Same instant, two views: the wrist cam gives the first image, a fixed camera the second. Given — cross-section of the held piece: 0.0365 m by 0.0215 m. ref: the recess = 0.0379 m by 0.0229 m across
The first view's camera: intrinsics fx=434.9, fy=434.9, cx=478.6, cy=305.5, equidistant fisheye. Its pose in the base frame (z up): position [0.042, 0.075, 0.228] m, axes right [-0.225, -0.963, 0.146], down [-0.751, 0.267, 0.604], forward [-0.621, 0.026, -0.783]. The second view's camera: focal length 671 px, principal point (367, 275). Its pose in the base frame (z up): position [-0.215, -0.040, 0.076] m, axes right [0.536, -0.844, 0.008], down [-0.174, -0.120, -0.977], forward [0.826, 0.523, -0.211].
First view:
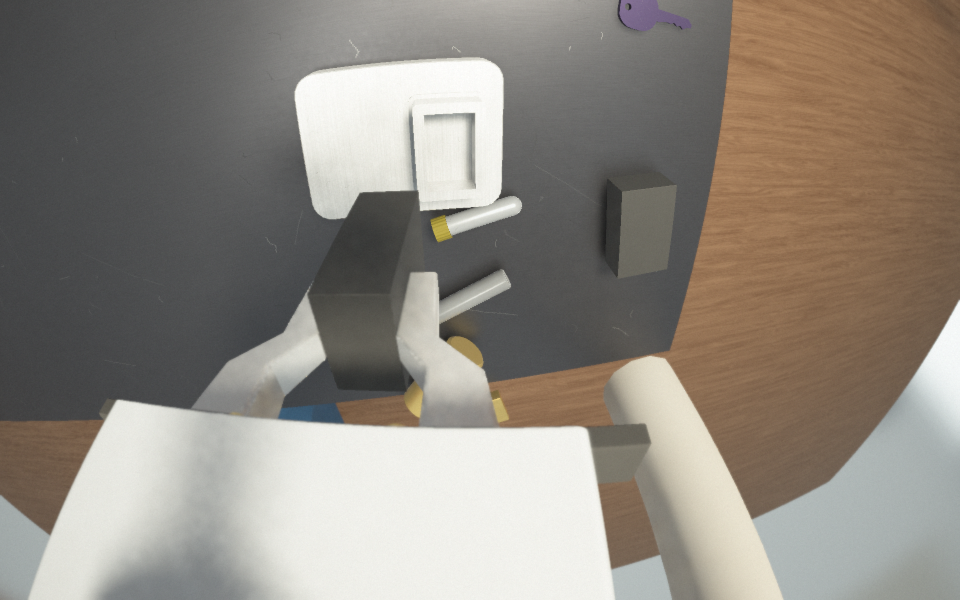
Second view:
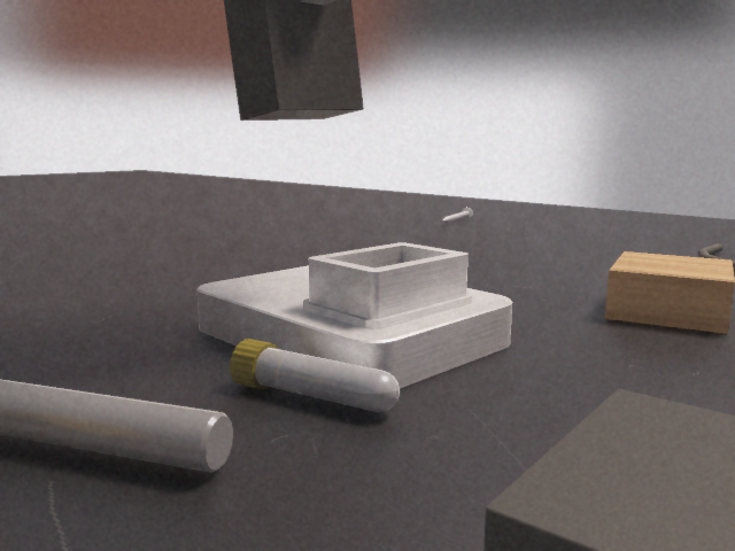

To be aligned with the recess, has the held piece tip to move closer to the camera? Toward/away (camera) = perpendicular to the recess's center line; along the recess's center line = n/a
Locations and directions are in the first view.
yes

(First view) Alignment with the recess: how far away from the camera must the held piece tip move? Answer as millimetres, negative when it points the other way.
-15.0

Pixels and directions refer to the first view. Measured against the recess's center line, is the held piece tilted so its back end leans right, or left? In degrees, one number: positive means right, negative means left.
-8.4

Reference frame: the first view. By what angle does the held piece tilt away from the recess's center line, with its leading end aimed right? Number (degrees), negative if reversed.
8.4

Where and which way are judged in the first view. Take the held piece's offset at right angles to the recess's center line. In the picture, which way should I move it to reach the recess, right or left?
right

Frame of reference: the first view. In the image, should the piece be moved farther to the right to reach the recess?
Yes

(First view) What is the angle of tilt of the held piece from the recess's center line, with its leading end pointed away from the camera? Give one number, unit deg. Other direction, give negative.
-1.4
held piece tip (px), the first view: (394, 234)
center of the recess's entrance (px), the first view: (450, 153)
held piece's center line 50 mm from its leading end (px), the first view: (367, 322)
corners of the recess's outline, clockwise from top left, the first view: (423, 114), (475, 112), (475, 189), (427, 192)
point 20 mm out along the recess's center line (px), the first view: (454, 167)
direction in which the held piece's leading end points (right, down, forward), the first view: [0.00, -0.63, 0.77]
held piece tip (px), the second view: (303, 115)
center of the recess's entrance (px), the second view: (390, 255)
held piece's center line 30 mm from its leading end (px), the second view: (291, 23)
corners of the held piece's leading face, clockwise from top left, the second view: (240, 120), (279, 110), (363, 109), (323, 119)
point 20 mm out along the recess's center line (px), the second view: (391, 197)
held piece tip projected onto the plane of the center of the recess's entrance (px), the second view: (305, 251)
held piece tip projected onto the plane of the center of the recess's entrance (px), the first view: (396, 188)
